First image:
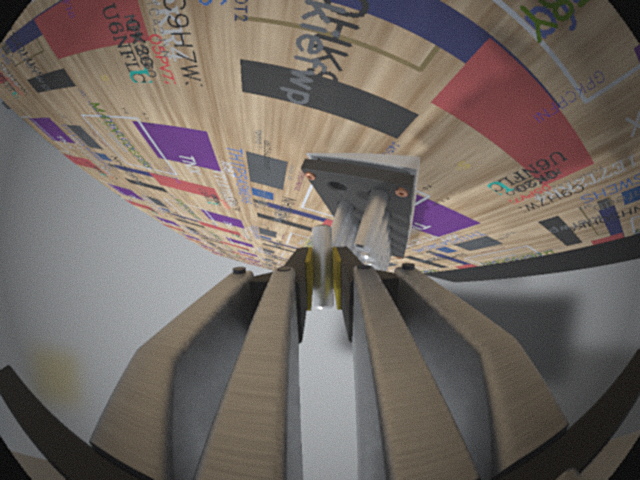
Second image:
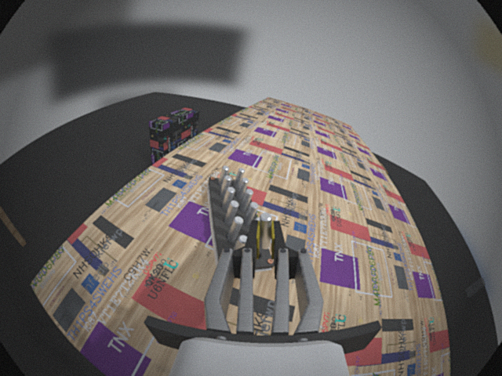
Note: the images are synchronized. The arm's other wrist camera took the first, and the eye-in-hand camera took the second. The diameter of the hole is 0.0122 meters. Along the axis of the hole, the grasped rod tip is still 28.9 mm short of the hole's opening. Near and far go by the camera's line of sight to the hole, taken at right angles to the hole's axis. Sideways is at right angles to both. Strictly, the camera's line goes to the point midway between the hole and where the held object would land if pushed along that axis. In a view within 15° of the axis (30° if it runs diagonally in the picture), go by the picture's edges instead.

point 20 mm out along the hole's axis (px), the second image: (262, 245)
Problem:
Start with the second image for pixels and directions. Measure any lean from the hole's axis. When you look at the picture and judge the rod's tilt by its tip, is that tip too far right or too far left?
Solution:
The tip is too far right.
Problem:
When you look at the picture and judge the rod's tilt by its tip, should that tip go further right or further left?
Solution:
The tip should go further left.
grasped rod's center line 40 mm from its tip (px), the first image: (323, 297)
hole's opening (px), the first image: (337, 187)
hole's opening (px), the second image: (256, 254)
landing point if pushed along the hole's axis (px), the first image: (337, 183)
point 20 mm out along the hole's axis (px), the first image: (327, 215)
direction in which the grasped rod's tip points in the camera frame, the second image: [0.05, 0.82, 0.57]
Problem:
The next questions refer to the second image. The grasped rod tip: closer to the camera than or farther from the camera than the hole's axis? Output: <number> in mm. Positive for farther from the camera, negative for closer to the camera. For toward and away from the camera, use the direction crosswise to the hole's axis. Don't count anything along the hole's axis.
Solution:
-5.6
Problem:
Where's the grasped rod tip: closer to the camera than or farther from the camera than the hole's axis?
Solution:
closer
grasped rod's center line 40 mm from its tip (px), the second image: (265, 220)
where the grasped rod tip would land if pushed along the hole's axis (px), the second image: (256, 258)
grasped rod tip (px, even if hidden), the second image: (265, 245)
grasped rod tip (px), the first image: (321, 226)
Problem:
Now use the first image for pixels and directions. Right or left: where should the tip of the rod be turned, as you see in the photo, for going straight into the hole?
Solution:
right
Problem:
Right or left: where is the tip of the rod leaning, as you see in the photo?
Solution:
left
